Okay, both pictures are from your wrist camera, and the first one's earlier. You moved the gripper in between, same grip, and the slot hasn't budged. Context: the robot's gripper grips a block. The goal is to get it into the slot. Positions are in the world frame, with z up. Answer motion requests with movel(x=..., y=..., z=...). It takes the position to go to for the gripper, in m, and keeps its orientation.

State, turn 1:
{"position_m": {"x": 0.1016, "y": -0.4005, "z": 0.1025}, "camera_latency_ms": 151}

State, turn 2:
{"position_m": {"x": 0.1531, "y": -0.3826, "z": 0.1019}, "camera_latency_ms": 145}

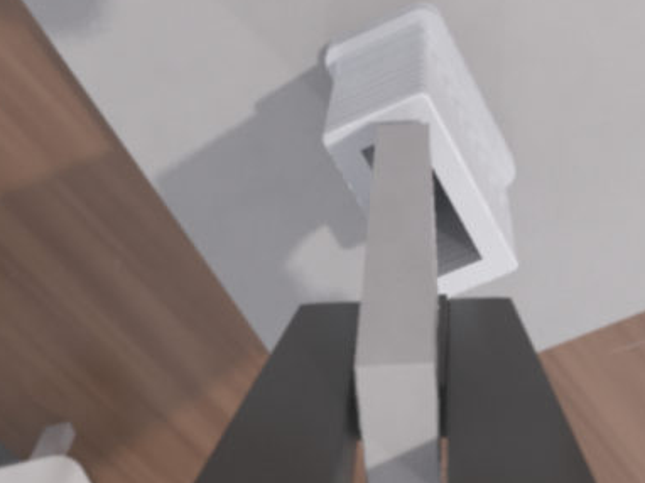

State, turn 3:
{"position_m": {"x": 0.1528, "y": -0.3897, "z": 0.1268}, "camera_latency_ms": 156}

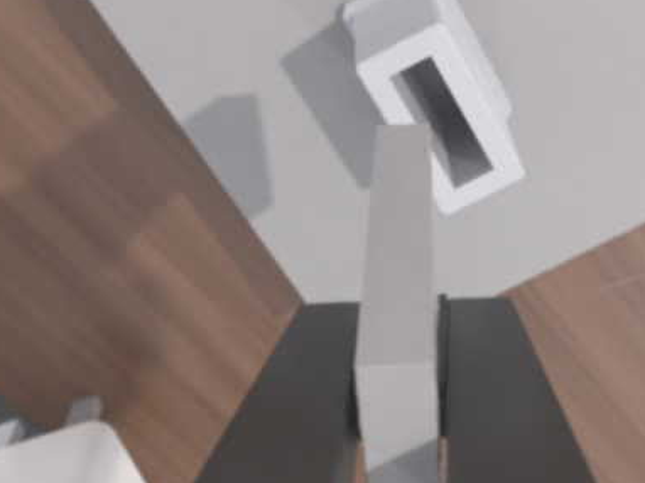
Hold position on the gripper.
movel(x=0.1528, y=-0.3897, z=0.1268)
